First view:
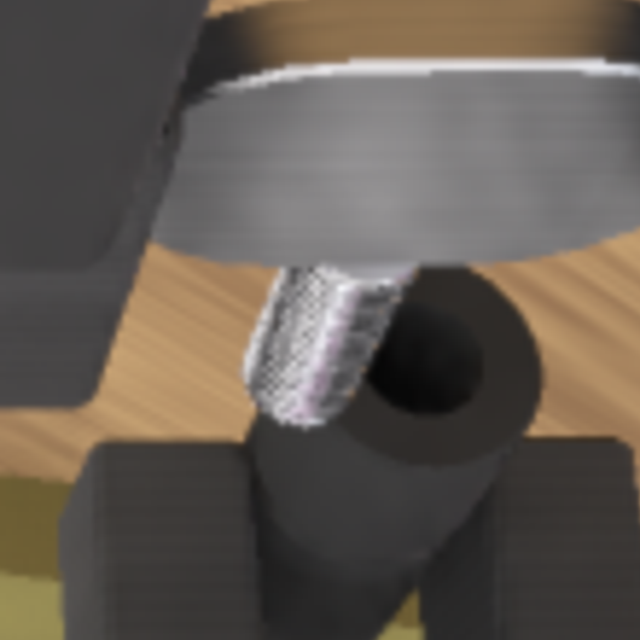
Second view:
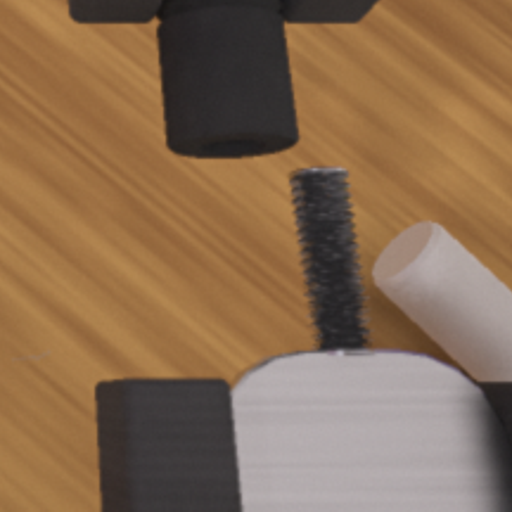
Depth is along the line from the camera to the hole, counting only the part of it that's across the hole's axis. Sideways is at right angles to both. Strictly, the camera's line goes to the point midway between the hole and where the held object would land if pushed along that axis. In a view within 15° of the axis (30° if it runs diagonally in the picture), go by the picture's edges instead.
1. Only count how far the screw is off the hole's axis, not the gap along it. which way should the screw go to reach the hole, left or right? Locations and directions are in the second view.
left
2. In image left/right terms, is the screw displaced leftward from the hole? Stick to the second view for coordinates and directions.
No
